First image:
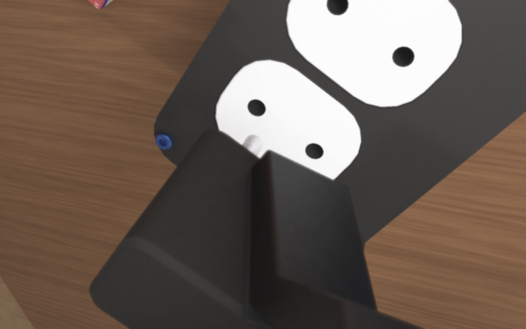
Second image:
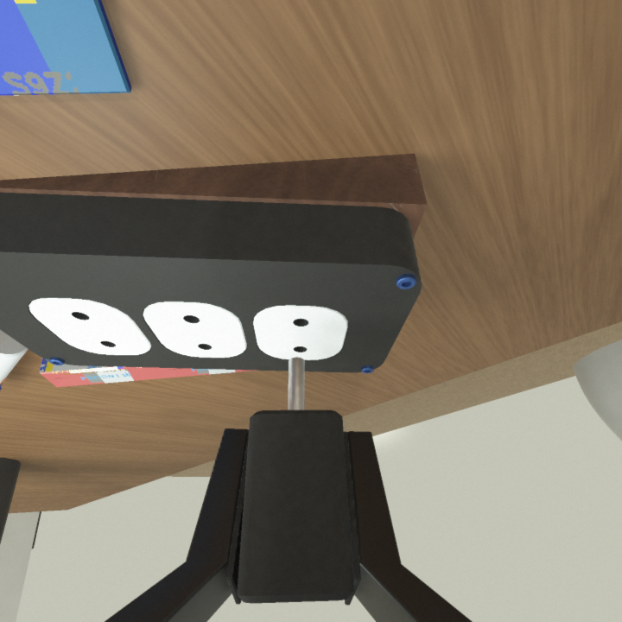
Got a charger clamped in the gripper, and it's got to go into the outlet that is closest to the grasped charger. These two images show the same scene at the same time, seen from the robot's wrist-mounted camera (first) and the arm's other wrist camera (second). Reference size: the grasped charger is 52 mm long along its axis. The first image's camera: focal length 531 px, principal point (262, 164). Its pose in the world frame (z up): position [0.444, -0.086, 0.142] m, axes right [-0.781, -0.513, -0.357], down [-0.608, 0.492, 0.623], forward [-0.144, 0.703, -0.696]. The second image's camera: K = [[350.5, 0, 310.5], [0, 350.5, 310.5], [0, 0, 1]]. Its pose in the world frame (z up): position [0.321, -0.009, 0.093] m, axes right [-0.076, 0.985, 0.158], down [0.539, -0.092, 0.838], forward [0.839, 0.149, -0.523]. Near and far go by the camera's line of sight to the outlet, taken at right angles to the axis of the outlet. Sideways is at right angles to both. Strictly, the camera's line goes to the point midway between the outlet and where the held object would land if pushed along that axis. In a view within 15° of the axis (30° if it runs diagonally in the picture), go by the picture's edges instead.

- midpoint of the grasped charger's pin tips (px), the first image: (286, 164)
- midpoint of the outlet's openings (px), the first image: (285, 129)
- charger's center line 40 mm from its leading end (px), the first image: (231, 286)
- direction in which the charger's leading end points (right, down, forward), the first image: [0.29, -0.55, 0.79]
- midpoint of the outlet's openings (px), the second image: (300, 336)
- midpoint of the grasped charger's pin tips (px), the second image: (296, 372)
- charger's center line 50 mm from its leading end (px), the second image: (295, 576)
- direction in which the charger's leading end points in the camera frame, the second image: [-0.02, -0.84, 0.54]
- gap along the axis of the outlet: 14.2 mm
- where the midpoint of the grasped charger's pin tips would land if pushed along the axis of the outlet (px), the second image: (297, 331)
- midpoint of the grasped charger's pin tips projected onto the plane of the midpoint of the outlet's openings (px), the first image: (299, 136)
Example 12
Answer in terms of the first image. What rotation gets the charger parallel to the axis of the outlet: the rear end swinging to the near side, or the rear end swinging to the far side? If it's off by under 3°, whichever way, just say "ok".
ok
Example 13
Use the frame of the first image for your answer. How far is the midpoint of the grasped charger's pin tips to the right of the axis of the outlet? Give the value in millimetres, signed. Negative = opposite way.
4.0
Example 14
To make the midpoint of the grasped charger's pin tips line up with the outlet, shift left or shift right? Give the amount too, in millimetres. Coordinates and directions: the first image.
left, 4.0 mm
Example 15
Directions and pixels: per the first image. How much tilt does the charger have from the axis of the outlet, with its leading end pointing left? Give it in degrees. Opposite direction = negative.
0
